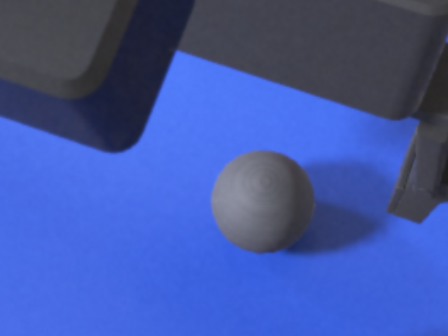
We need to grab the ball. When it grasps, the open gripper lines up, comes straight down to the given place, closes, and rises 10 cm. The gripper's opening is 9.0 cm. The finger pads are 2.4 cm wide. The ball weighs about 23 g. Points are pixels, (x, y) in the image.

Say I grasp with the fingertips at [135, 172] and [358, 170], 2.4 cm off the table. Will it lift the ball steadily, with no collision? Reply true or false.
true
